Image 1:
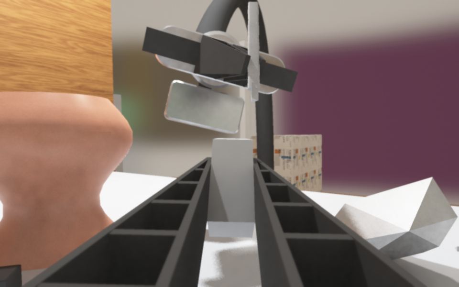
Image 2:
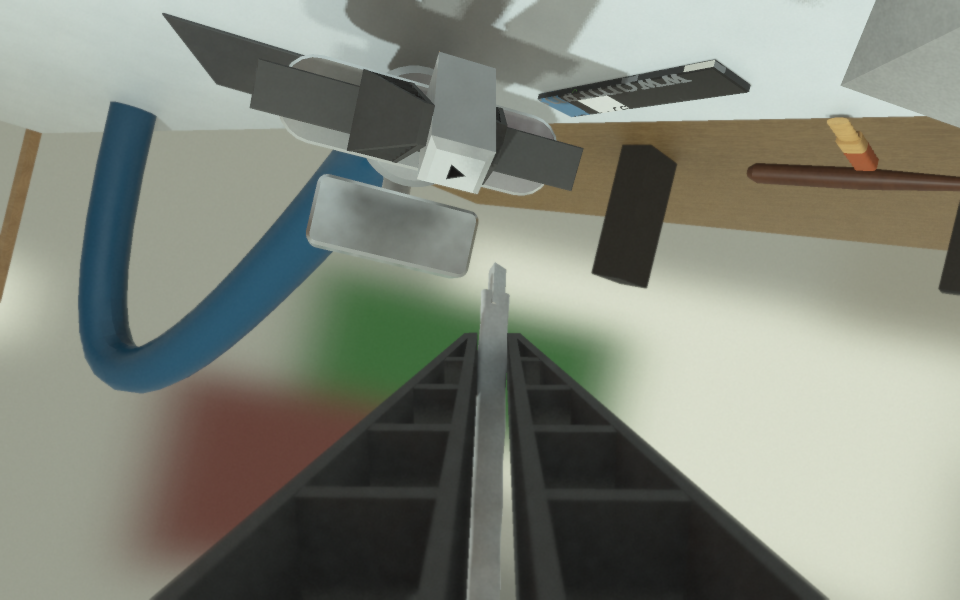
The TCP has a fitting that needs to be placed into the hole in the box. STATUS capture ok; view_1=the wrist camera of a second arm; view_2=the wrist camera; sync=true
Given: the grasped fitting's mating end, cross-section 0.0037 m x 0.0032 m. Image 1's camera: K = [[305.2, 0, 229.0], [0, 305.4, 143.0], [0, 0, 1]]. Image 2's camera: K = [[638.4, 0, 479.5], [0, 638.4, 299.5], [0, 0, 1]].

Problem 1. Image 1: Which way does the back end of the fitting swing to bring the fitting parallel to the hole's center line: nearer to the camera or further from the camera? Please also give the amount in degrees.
8° further
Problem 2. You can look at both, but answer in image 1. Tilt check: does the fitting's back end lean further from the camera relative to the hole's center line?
no
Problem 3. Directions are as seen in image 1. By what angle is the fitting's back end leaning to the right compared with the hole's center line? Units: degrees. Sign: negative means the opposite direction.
+1
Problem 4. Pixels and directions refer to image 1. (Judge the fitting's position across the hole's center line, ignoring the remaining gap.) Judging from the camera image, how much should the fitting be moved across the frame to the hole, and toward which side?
9 mm toward the left
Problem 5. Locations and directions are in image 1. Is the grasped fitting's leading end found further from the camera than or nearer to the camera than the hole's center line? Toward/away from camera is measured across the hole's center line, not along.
further
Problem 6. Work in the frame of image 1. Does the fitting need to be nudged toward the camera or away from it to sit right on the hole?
Toward it
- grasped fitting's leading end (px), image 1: (253, 100)
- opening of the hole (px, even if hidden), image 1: (232, 145)
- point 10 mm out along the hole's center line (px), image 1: (232, 125)
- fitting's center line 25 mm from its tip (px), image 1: (253, 59)
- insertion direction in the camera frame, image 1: [-0.02, 0.80, -0.60]
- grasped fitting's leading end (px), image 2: (496, 267)
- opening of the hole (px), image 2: (454, 173)
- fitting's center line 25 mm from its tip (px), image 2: (491, 380)
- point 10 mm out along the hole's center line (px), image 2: (452, 203)
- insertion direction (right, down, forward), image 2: [0.02, -0.80, 0.60]
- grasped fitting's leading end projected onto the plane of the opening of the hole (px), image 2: (496, 175)
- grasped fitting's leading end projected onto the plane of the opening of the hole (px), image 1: (255, 149)
